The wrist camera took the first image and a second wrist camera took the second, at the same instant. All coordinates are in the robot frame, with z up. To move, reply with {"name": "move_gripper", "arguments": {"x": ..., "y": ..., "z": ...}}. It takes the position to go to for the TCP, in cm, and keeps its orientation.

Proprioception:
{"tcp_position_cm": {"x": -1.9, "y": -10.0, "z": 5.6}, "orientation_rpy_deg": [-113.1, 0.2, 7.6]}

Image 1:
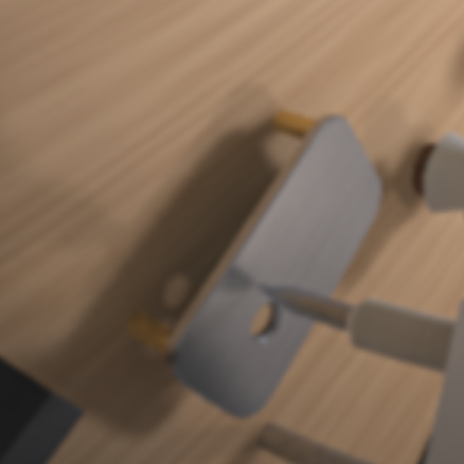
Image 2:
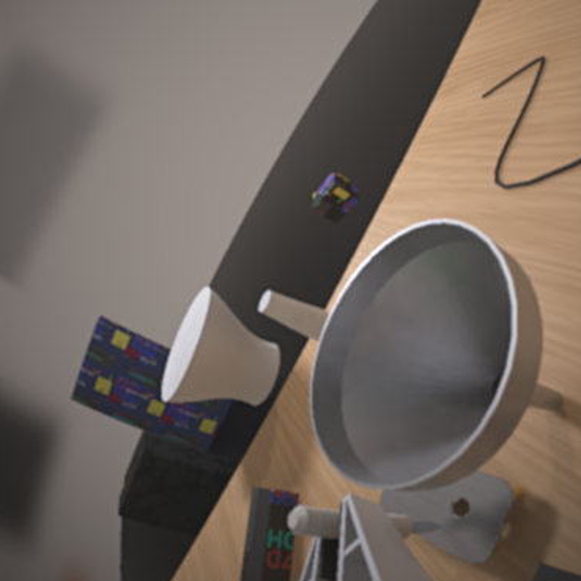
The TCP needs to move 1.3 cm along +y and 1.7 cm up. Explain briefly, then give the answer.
Now at {"x": -1.9, "y": -10.0, "z": 5.6}
Move by {"x": 0.0, "y": 1.3, "z": 1.7}
x: -1.9 + 0.0 = -1.9
y: -10.0 + 1.3 = -8.7
z: 5.6 + 1.7 = 7.3
Answer: {"name": "move_gripper", "arguments": {"x": -1.9, "y": -8.7, "z": 7.3}}
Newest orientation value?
[-113.1, 0.2, 7.6]
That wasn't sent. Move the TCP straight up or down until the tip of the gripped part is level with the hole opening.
{"name": "move_gripper", "arguments": {"x": -1.9, "y": -10.0, "z": 5.5}}
